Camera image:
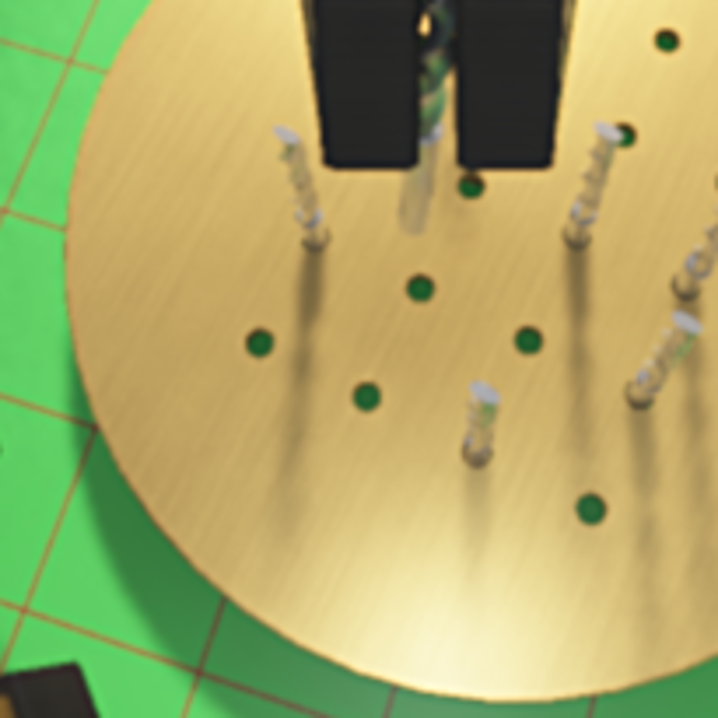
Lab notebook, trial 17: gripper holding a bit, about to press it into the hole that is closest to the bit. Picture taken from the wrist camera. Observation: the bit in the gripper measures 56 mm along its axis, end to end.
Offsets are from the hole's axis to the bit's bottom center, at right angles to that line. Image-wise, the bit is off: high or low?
Low

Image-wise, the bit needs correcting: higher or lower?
Higher

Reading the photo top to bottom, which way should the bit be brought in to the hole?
Toward the top

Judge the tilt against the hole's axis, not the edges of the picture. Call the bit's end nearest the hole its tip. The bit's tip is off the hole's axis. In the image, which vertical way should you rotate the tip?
Up

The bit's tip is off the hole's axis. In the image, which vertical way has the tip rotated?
Down

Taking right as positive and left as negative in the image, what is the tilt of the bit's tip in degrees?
-4°

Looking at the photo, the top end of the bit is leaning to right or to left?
right

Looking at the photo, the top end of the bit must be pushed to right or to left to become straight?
left
